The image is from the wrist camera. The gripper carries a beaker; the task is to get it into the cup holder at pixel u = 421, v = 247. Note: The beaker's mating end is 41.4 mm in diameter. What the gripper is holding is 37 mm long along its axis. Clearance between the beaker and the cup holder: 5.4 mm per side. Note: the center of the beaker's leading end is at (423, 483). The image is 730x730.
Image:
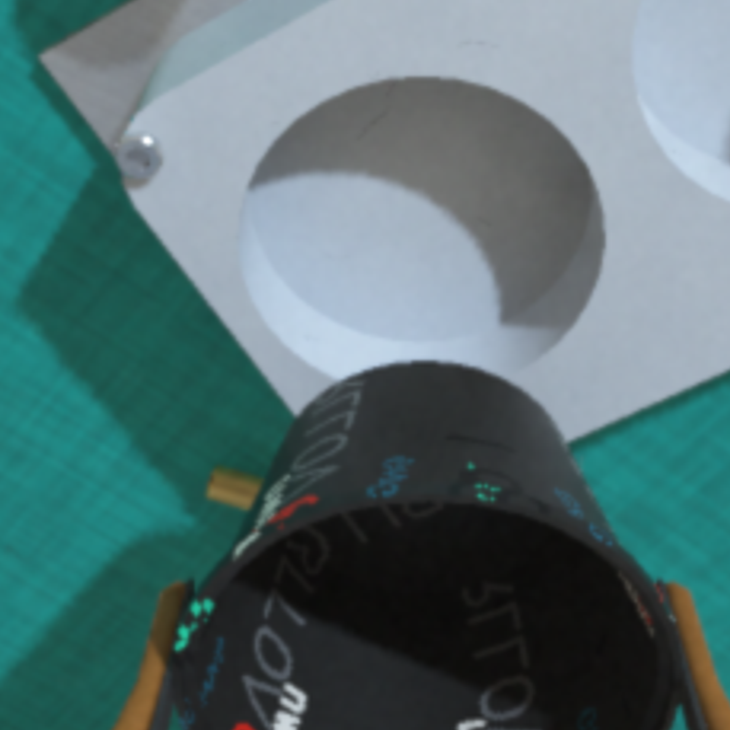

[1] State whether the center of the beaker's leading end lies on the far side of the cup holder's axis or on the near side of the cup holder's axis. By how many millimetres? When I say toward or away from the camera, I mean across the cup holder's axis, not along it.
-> Far side, 27.0 mm
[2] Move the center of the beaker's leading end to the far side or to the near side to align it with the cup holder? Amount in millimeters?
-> Near side, 27.0 mm
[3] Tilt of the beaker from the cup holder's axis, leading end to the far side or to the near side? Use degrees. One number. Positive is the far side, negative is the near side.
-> 0
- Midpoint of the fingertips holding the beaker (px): (425, 593)
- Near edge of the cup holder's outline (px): (418, 76)
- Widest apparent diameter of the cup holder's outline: 366 px
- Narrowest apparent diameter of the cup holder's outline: 318 px
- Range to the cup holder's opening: 18.9 cm
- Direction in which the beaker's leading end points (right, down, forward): [0.00, -0.48, 0.88]
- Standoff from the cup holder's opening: 19.0 mm
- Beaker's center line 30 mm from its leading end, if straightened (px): (426, 646)
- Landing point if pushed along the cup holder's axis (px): (421, 401)
